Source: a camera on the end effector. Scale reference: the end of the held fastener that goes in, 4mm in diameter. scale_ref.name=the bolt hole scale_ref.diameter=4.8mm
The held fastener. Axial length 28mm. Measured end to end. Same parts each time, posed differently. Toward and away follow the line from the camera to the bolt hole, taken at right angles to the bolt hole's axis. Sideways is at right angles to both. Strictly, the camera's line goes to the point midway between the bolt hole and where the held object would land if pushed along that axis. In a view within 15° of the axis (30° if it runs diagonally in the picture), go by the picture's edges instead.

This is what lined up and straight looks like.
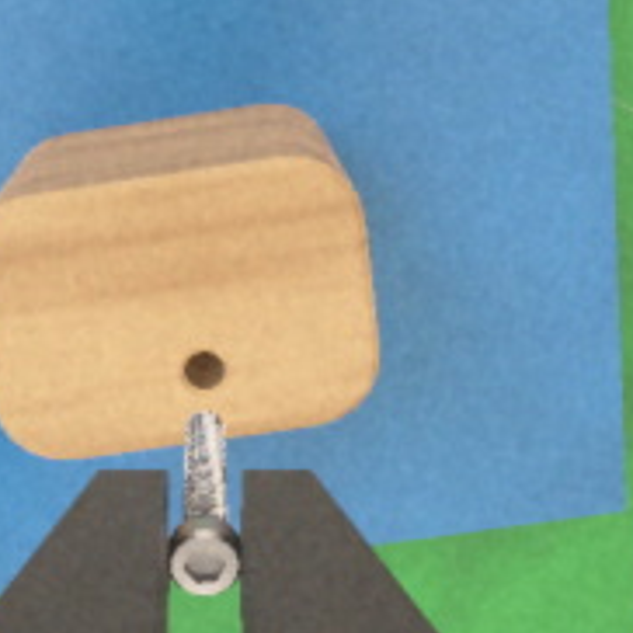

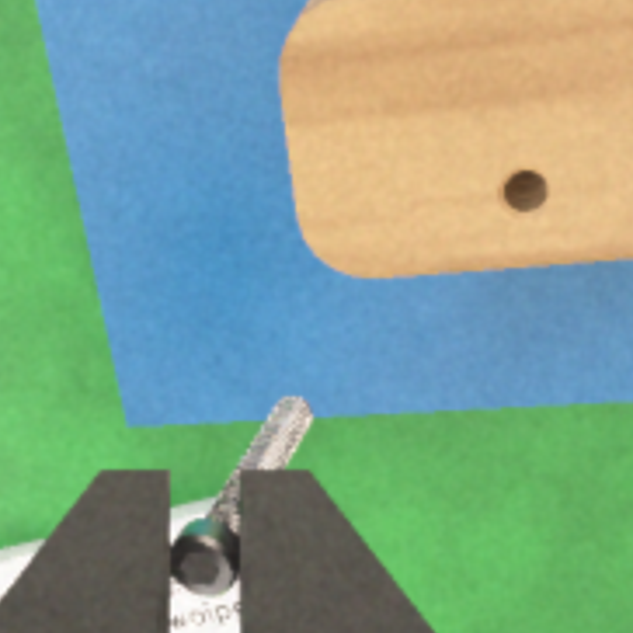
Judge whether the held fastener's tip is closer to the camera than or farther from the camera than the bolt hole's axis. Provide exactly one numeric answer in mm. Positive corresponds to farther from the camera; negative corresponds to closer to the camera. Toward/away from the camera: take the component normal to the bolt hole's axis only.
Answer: 16.7

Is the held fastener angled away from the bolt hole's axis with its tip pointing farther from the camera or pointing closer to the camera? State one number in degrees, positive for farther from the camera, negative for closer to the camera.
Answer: 0.7
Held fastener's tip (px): [294, 411]
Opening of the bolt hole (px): [526, 193]
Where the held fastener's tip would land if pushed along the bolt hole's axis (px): [317, 318]
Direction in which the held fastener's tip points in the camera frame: [0.34, -0.42, 0.84]
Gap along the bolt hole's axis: 23.0 mm

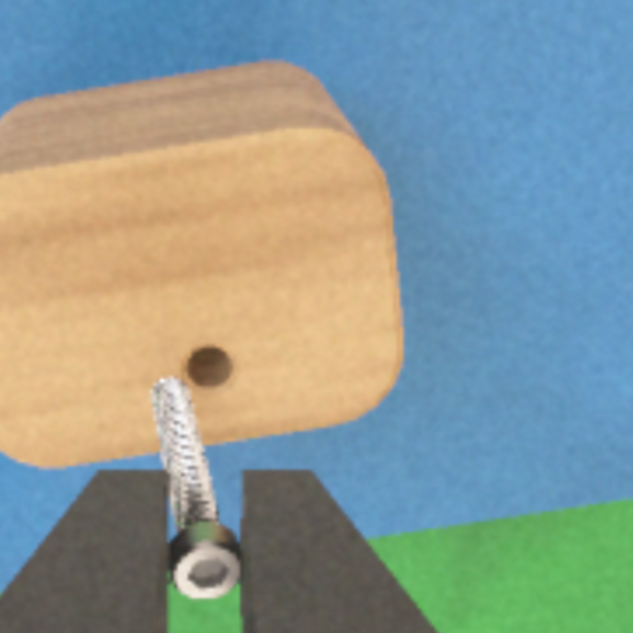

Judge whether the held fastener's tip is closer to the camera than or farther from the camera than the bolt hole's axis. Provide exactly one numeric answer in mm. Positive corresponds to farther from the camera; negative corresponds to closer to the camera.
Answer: 1.3

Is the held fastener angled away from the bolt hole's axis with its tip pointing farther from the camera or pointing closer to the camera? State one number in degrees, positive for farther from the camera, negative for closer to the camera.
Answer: -7.6
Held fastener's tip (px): [169, 392]
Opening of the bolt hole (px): [209, 370]
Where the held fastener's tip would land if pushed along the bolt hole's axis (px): [169, 383]
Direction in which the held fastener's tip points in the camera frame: [-0.14, -0.50, 0.86]
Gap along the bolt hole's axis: 2.2 mm

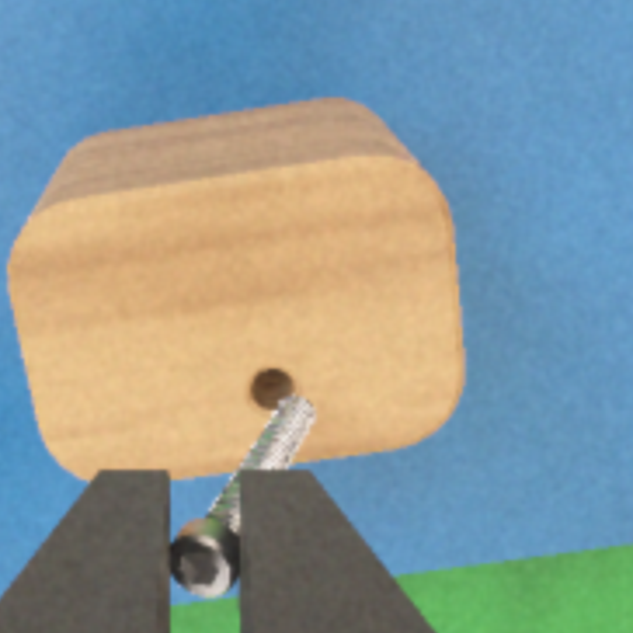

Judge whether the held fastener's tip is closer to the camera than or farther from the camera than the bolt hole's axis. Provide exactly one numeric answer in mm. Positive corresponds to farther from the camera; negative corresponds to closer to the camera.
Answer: 0.5

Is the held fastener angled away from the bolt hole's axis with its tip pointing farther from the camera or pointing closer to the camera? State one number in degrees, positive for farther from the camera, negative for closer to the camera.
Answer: -2.5
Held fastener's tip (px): [298, 411]
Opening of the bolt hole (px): [273, 392]
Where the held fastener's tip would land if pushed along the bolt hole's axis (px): [294, 392]
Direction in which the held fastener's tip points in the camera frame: [0.35, -0.42, 0.84]
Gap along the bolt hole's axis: 5.0 mm

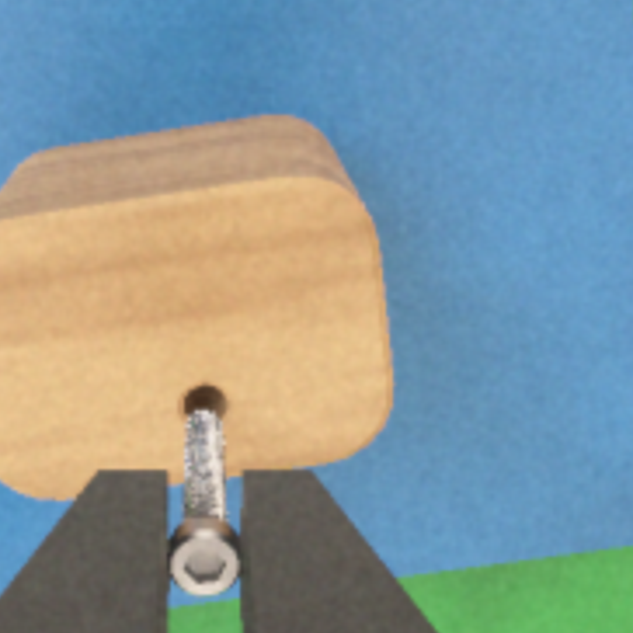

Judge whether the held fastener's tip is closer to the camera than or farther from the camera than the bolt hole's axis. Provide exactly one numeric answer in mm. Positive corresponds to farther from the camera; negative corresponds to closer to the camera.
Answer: 0.1

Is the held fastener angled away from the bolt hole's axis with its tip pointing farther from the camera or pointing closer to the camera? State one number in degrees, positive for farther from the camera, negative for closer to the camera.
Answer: -0.1
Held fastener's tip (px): [204, 426]
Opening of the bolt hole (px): [205, 407]
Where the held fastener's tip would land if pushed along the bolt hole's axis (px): [204, 408]
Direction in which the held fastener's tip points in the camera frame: [0.00, -0.35, 0.94]
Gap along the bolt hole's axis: 4.9 mm

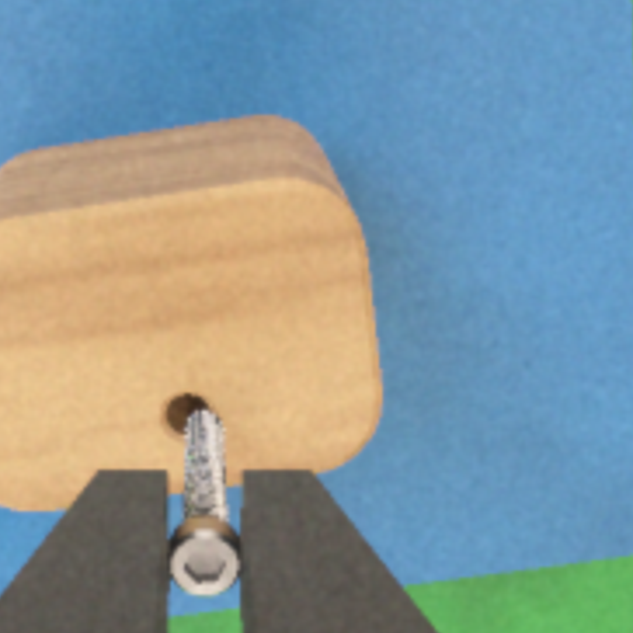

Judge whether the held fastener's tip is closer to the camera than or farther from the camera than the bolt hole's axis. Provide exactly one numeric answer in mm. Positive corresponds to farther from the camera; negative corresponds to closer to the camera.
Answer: 0.6

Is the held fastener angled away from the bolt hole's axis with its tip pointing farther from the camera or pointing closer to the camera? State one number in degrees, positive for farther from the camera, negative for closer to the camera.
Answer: 0.0
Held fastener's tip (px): [204, 427]
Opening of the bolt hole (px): [188, 417]
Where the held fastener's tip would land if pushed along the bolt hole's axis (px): [204, 423]
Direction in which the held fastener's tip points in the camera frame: [0.00, -0.35, 0.94]
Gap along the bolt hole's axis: 1.0 mm

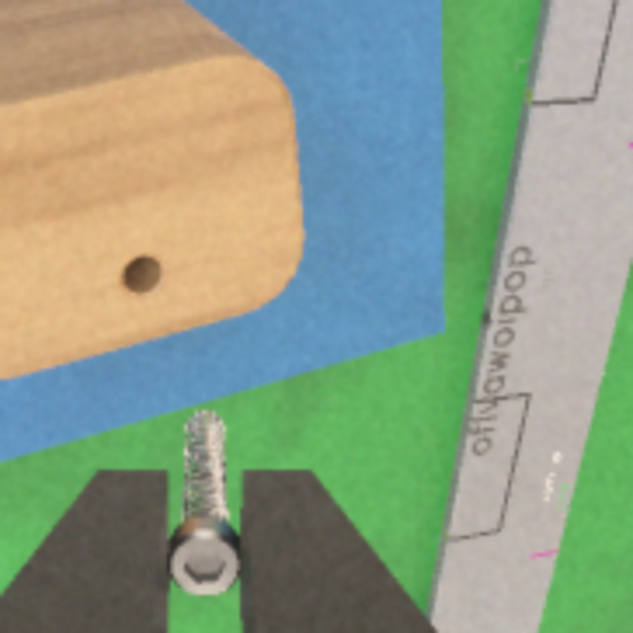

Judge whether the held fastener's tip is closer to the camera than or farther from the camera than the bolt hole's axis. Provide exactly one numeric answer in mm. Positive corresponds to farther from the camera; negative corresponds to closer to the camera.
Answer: 6.0

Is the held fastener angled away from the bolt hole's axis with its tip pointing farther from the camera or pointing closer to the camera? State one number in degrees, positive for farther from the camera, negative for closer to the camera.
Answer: 18.2
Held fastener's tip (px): [204, 427]
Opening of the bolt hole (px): [144, 277]
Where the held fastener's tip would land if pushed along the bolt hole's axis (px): [145, 328]
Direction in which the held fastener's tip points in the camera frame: [0.00, -0.35, 0.94]
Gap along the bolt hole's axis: 22.0 mm

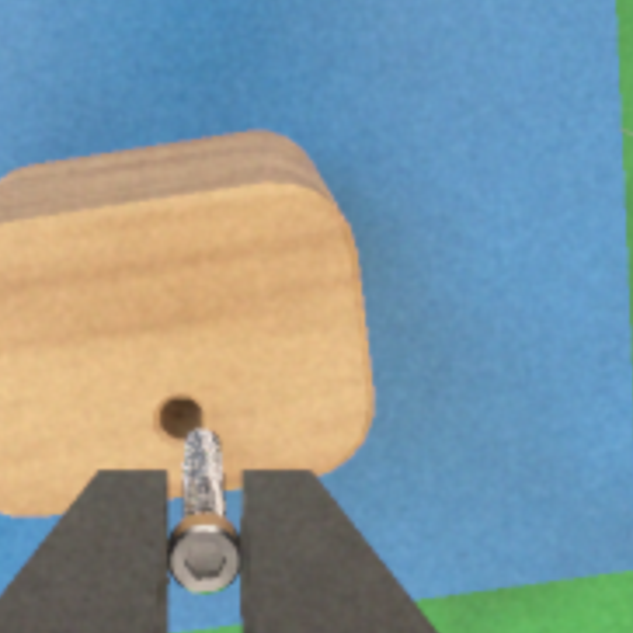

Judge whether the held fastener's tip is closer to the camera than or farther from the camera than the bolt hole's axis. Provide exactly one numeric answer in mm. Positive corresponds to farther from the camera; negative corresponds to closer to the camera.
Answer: 2.0

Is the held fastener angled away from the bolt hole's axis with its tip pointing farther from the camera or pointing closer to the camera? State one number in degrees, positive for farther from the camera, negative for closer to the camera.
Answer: 2.9
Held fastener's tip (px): [202, 445]
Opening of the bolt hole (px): [181, 420]
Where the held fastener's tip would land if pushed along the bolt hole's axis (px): [202, 439]
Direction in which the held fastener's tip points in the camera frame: [-0.01, -0.26, 0.97]
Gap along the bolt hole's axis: 1.8 mm
